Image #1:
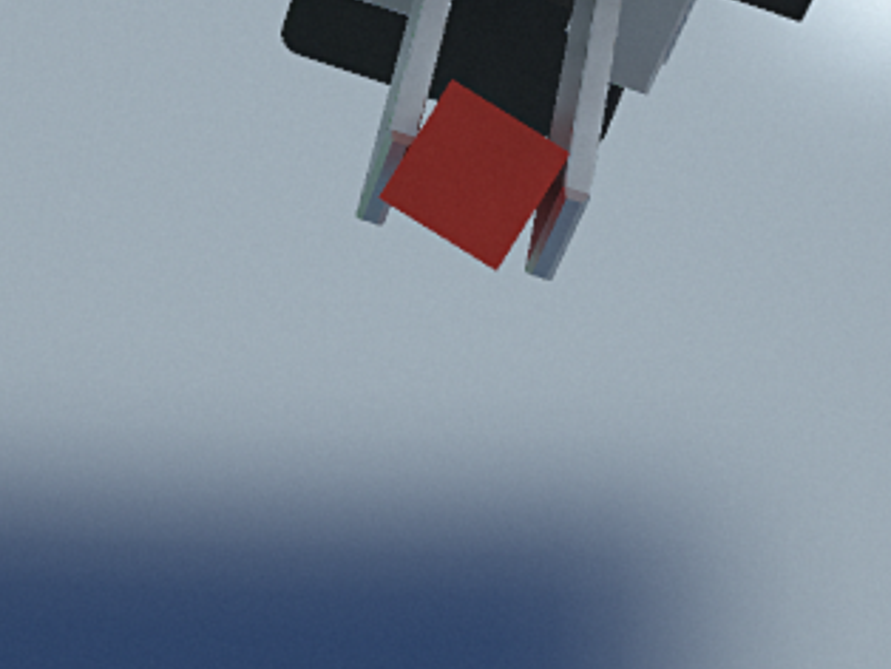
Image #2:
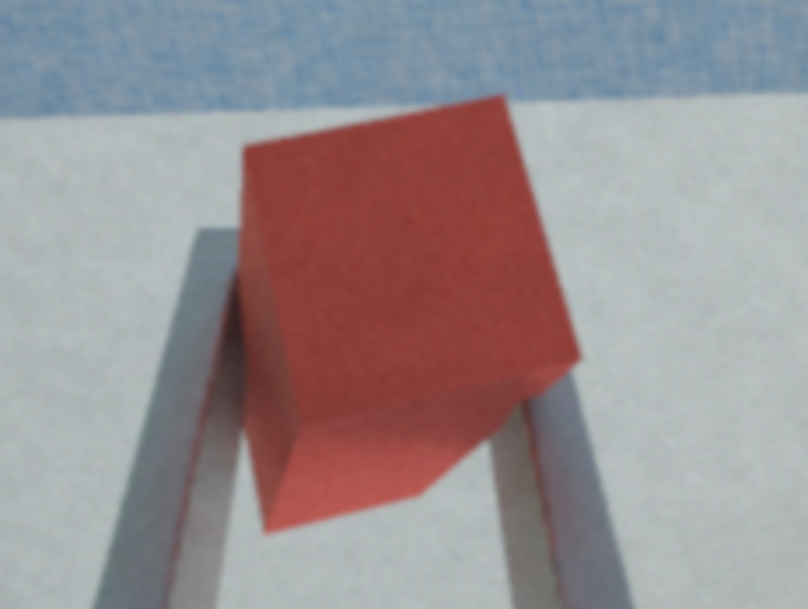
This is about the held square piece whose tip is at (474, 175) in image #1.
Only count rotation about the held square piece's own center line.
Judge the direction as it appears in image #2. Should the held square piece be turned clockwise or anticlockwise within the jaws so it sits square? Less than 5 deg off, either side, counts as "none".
clockwise
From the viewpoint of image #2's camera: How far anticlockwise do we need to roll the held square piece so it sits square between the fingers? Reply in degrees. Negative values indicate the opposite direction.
-14
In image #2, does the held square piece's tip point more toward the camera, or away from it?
away
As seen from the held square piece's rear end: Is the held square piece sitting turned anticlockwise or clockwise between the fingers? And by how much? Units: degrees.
anticlockwise, 14 deg
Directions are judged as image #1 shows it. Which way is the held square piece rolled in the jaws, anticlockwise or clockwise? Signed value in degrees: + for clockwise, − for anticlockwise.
14
